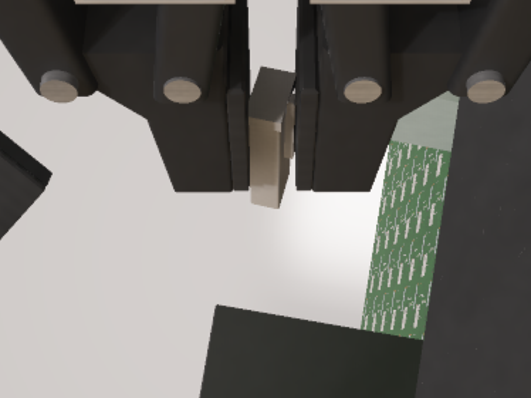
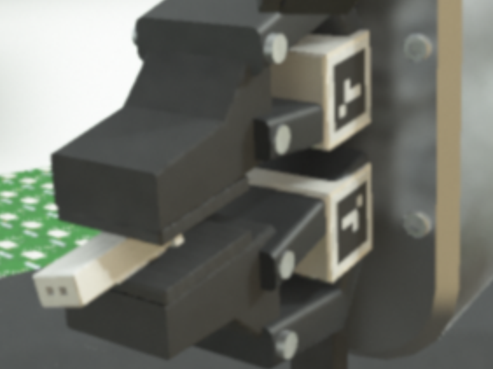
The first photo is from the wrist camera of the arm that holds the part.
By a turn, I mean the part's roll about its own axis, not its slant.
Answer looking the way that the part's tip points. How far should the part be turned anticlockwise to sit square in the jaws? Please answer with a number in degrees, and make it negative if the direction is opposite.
14
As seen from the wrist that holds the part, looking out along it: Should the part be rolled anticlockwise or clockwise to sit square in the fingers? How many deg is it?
14 deg anticlockwise
